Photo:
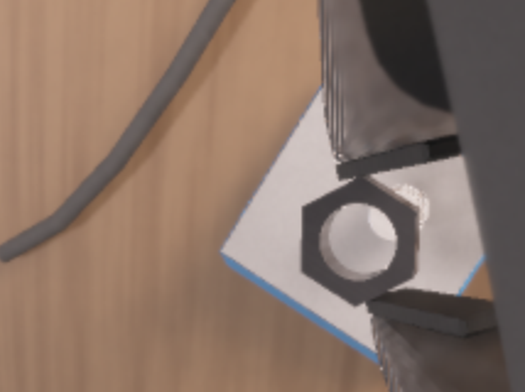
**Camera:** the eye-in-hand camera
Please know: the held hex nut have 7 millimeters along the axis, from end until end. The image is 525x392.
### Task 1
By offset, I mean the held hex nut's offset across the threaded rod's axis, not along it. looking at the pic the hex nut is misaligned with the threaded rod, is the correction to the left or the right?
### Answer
to the right
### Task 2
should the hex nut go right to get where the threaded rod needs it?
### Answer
yes
